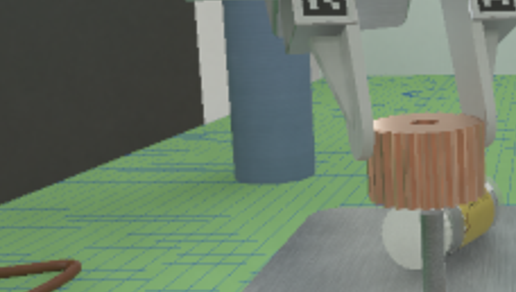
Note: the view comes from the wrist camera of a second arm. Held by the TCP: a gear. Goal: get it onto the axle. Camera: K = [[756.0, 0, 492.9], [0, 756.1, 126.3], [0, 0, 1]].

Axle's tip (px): (432, 212)
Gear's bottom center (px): (427, 193)
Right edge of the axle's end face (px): (443, 211)
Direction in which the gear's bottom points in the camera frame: [0.03, 0.98, 0.18]
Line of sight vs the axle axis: 74°

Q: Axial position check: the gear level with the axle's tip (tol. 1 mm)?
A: No
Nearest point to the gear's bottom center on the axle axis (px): (431, 194)
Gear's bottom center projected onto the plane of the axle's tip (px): (428, 211)

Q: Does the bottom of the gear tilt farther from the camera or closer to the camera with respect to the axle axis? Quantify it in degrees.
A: 1° farther

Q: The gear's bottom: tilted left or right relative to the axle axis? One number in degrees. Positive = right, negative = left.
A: 1

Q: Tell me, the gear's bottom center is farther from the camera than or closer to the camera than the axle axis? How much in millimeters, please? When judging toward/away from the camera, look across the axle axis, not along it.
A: Hard to tell from this view: probably between 4 mm closer and 7 mm farther. A closer look or another angle would help.
